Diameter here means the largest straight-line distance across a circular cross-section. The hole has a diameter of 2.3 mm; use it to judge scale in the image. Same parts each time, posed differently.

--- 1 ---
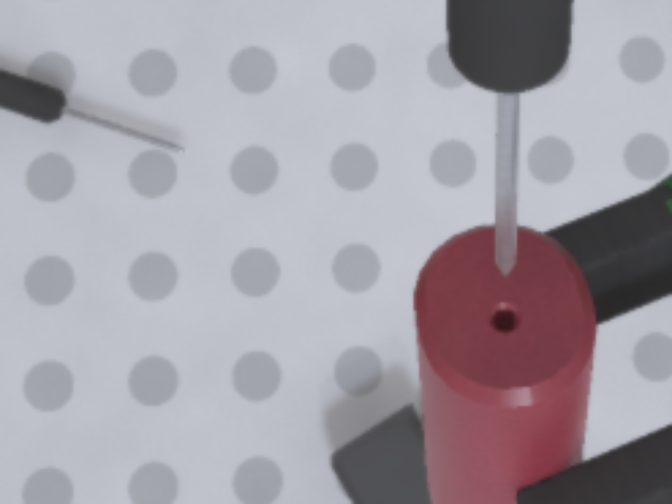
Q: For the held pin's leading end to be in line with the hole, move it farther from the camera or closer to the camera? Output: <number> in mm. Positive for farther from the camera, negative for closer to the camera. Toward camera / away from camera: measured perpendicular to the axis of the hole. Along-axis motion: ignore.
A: 0.0
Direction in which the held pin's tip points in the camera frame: [0.00, 0.66, 0.75]

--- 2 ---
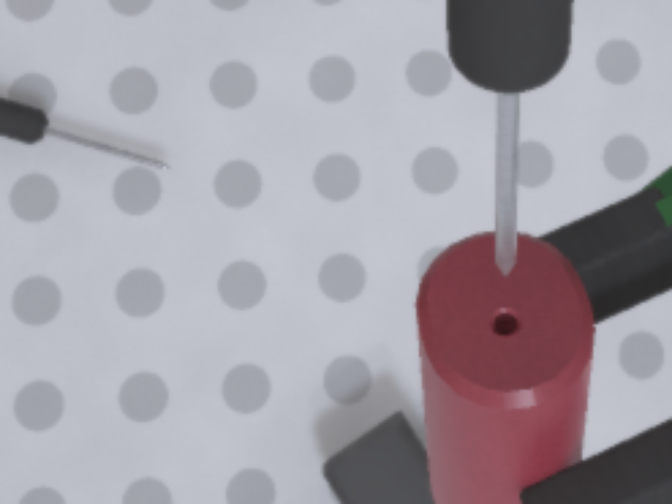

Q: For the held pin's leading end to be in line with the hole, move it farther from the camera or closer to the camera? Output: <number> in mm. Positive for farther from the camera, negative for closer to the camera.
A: 1.6
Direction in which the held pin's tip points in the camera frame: [0.00, 0.66, 0.75]

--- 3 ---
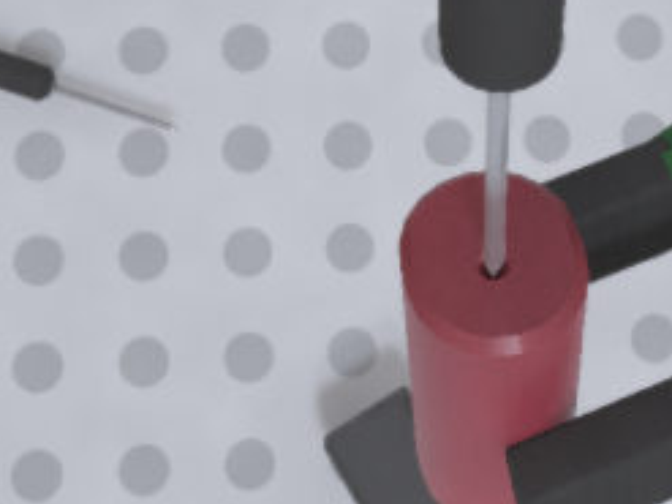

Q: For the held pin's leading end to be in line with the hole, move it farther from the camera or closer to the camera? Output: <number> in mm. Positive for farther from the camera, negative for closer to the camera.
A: 1.1
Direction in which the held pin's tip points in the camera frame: [-0.01, 0.66, 0.75]

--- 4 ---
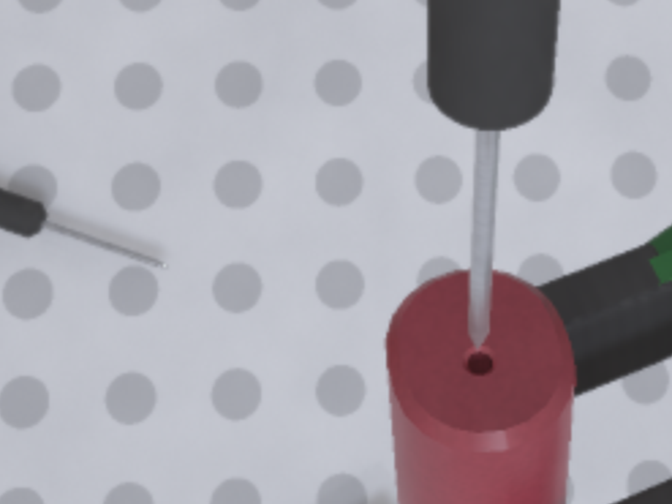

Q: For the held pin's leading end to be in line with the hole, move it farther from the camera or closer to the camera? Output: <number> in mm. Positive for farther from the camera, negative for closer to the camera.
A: 2.3
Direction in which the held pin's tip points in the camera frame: [-0.03, 0.73, 0.68]

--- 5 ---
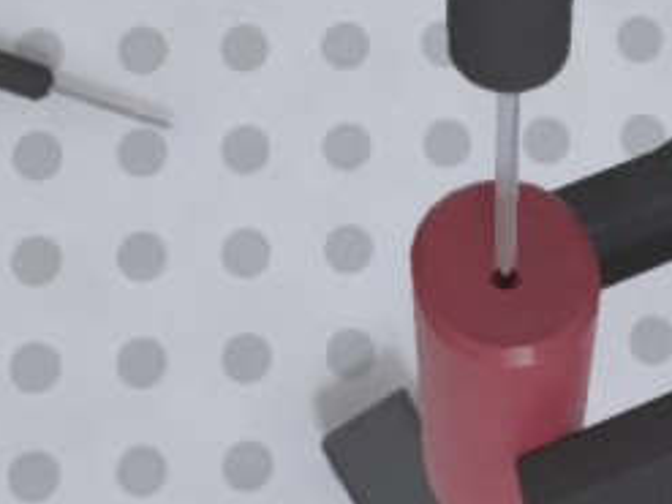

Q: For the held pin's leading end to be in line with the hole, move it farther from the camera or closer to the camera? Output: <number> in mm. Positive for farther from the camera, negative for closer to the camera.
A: 0.1
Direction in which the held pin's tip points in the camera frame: [0.00, 0.66, 0.75]
